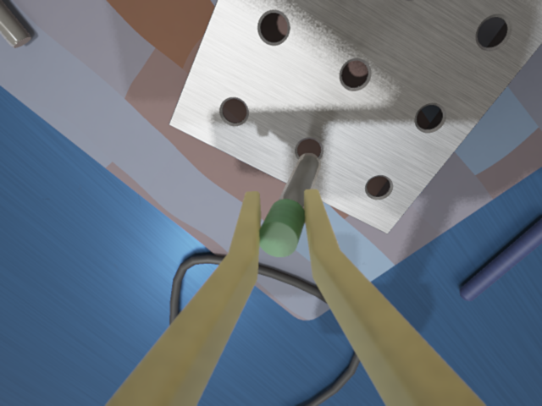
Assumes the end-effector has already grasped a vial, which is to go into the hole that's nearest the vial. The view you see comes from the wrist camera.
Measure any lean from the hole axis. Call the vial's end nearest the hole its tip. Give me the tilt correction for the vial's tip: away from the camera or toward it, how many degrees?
Toward the camera, 1.7°
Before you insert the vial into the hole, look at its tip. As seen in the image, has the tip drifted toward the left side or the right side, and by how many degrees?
The right side, 9.3 degrees
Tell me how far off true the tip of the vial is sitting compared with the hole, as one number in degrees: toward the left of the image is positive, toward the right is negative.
-9.3°
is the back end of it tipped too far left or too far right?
left
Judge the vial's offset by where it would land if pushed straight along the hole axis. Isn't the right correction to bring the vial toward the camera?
Yes
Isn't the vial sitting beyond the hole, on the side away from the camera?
Yes
